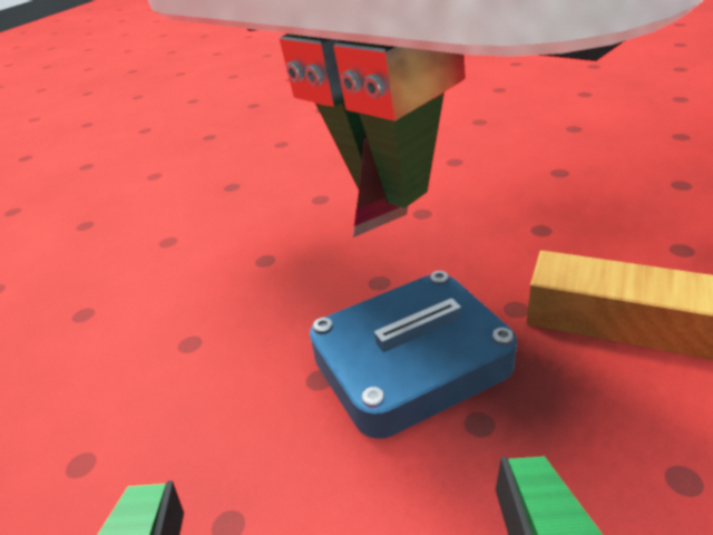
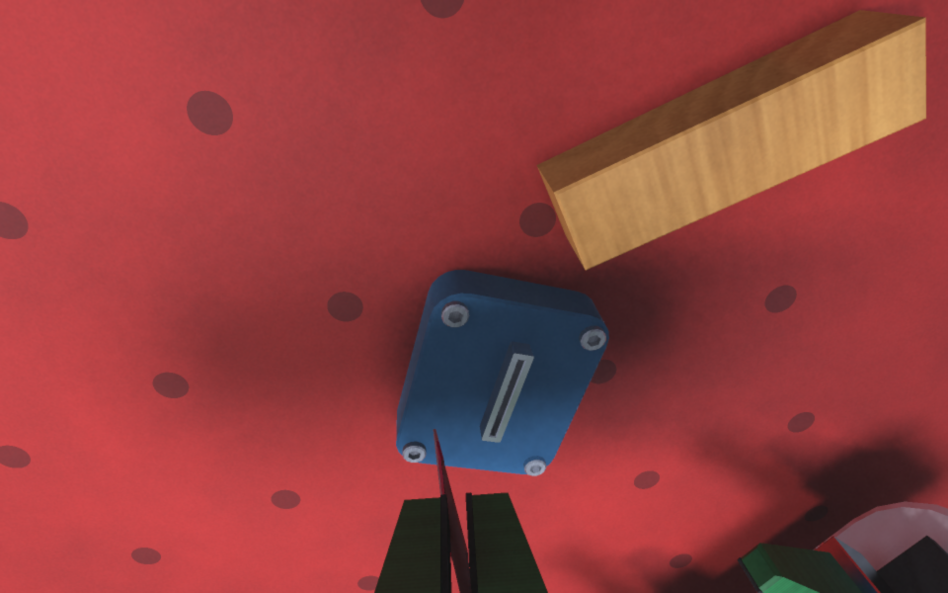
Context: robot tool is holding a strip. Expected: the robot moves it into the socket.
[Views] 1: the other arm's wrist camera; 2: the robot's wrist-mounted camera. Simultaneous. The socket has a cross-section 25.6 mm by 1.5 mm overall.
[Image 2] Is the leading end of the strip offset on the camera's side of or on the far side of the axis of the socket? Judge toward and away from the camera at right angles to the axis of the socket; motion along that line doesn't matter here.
Camera's side
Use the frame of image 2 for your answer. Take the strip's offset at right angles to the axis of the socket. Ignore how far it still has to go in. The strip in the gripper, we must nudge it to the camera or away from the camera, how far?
Away from the camera, 5.6 mm.
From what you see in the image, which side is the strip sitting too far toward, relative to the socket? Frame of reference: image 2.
The left
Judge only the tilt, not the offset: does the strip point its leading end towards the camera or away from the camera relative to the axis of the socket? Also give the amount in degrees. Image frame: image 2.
Away, 9°
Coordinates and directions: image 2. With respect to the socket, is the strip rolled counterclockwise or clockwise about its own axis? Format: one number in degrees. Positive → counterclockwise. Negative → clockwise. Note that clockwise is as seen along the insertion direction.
18
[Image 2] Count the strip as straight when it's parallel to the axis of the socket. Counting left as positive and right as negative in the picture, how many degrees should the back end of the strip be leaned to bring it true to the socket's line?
8°
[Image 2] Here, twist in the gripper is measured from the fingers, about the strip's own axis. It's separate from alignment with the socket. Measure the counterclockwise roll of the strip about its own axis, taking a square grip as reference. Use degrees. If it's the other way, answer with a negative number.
1
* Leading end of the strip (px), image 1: (380, 225)
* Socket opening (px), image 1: (418, 319)
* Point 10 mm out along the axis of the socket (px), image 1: (417, 295)
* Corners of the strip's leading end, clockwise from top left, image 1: (353, 236), (404, 214), (406, 215), (354, 237)
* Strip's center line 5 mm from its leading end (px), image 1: (382, 211)
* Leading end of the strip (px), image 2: (439, 478)
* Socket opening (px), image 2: (506, 400)
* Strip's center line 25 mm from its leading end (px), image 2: (463, 575)
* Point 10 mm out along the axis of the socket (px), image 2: (513, 428)
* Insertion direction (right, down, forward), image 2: [-0.10, -0.52, 0.85]
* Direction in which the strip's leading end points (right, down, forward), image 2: [-0.22, -0.35, 0.91]
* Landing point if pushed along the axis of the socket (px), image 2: (434, 394)
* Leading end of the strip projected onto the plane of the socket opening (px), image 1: (386, 289)
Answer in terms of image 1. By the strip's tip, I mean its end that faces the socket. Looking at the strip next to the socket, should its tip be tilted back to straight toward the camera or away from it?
Its tip should be tilted back away from the camera.
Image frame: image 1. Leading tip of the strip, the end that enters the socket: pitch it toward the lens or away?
Away
